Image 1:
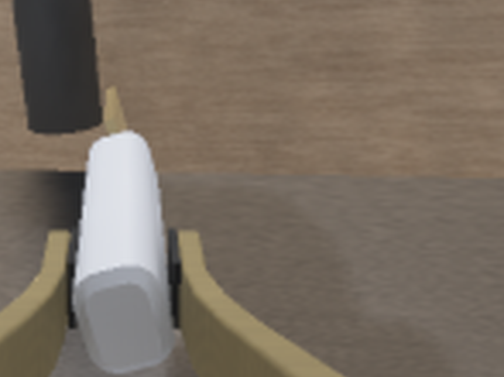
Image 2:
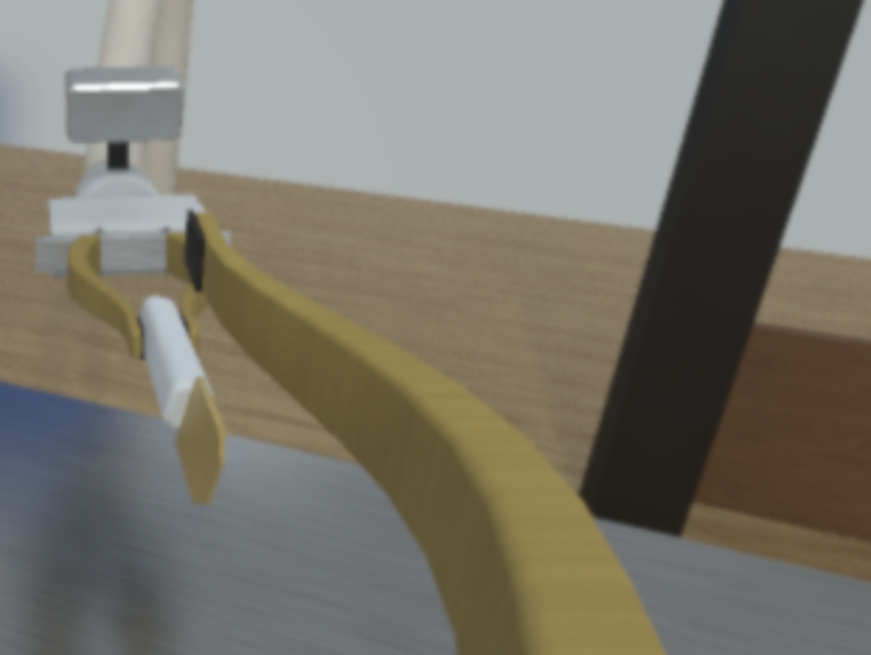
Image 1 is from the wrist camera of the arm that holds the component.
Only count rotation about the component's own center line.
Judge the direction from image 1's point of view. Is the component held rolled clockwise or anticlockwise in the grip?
anticlockwise
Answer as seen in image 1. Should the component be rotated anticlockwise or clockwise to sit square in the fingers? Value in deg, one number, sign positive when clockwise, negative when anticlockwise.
15.8
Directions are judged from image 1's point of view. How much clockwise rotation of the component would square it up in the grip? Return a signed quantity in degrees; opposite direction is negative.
15.8
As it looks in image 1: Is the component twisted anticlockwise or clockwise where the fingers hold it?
anticlockwise
